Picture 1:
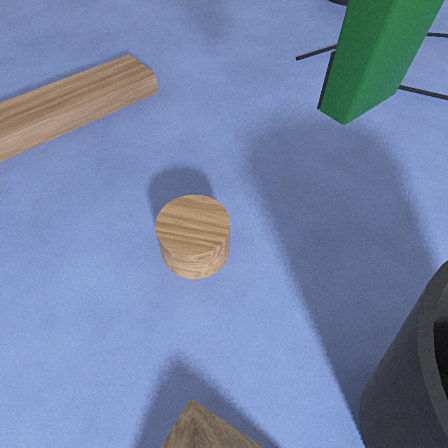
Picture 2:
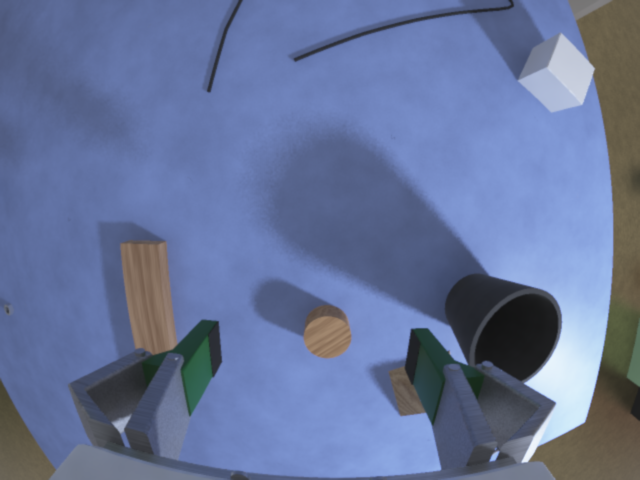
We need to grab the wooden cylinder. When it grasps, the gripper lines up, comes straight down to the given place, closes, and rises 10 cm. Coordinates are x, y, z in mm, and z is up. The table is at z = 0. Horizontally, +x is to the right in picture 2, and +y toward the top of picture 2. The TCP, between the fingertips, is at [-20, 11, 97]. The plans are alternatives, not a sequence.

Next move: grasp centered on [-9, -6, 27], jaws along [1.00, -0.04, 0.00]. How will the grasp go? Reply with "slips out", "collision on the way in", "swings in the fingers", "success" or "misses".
misses

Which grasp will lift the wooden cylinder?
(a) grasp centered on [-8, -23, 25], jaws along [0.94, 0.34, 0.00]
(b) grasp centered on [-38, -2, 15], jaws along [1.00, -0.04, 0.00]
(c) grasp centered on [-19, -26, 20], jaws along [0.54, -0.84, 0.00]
(c)

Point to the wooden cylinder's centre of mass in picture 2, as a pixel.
[327, 331]

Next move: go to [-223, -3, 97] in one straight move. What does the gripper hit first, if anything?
Nothing

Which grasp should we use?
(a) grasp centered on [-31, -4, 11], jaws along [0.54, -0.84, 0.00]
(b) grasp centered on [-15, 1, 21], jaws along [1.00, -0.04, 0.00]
(a)

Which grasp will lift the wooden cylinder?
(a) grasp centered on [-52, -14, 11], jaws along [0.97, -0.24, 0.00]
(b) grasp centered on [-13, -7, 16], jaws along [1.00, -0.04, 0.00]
(b)

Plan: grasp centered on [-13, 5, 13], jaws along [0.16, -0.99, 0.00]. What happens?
It's held firmly, and lifts cleanly.

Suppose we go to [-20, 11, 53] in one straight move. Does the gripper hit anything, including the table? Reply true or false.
false
